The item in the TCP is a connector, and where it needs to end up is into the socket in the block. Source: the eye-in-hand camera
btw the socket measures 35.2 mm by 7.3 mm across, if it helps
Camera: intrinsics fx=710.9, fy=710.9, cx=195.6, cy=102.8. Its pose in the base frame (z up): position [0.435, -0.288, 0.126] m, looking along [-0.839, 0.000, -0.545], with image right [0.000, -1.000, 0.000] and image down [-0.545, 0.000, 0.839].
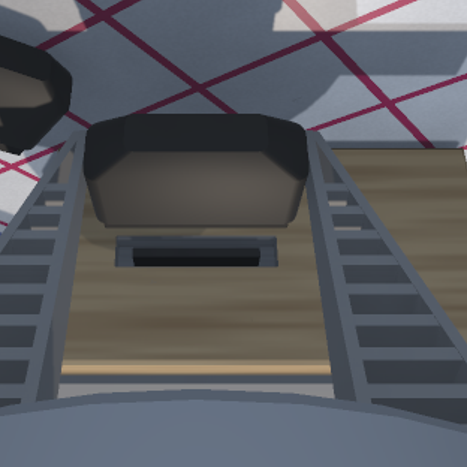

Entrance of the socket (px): (196,251)
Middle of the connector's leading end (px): (196,212)
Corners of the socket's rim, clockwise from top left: (116,235), (276,235), (278,267), (114,267)
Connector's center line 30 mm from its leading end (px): (196,133)
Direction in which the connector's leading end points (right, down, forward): [0.00, 0.54, 0.84]
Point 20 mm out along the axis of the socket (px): (196,212)
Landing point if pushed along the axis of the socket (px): (196,251)
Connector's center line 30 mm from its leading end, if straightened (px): (196,133)

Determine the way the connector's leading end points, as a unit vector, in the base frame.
[-1.00, 0.00, 0.00]

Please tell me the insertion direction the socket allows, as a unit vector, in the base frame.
[-1.00, 0.00, 0.00]

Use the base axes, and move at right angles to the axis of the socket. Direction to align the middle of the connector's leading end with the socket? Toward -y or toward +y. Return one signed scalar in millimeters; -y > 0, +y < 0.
0

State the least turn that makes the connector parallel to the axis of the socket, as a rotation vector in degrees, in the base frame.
[0, 0, 0]
